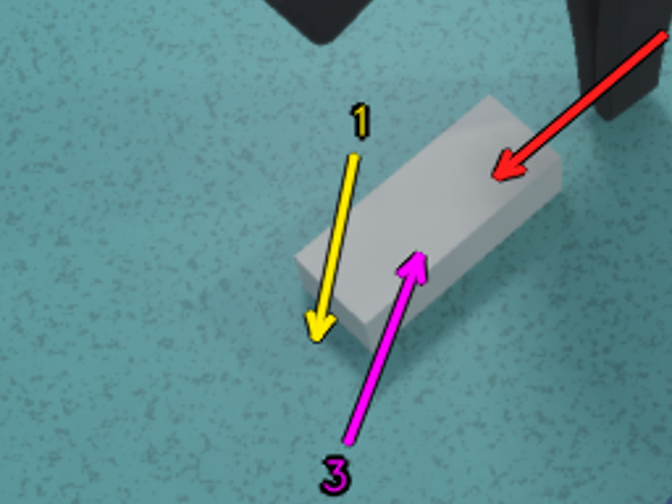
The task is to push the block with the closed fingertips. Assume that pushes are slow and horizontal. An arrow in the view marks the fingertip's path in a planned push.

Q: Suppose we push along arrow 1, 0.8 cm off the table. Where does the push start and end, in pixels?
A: From [353, 157] to [316, 336]

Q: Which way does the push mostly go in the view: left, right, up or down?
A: down

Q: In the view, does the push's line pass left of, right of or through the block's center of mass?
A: Left of it

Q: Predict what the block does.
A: It slides, and turns counterclockwise by about 25° (seen from above).
